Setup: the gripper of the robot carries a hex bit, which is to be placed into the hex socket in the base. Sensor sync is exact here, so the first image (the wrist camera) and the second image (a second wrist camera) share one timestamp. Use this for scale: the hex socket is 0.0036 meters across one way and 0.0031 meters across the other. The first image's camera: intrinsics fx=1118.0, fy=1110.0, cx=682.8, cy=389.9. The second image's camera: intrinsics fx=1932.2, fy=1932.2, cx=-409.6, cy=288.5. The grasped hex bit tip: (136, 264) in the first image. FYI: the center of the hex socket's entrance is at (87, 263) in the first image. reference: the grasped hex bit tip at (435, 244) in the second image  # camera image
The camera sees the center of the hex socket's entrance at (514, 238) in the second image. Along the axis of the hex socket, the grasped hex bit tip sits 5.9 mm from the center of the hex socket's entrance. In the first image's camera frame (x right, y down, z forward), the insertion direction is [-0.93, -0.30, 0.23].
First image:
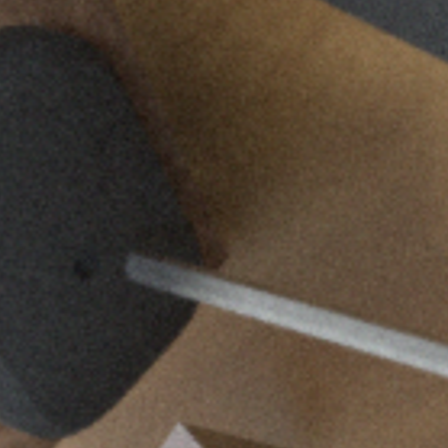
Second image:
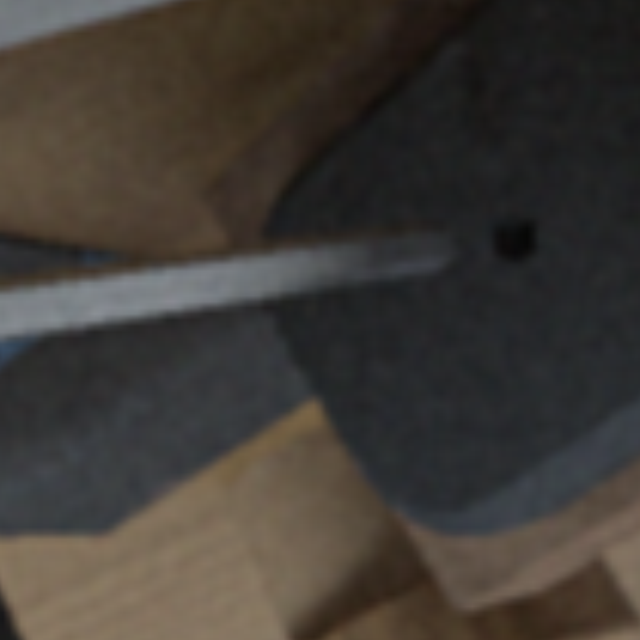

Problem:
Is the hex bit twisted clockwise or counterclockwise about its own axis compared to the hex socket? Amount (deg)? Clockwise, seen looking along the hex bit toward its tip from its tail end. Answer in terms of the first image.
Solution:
Can't tell exactly from this view: somewhere between 10.0° clockwise and 19.0° counterclockwise. I'd look again from closer, or from another side.
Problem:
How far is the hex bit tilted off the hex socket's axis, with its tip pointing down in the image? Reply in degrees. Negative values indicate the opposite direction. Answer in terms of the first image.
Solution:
1.4
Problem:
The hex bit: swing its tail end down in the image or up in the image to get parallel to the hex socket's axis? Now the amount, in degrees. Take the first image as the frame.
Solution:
1.4° down
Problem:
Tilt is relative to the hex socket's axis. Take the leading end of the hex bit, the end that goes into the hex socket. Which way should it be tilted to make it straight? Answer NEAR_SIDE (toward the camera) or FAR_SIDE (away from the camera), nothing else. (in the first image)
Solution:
NEAR_SIDE
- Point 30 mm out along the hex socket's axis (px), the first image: (342, 349)
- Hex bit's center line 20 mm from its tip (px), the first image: (304, 314)
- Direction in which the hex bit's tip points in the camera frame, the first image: [-0.93, -0.27, 0.27]
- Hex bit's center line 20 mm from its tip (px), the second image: (209, 277)
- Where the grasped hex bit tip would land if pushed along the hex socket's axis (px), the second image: (492, 237)
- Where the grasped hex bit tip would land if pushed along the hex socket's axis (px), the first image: (88, 248)
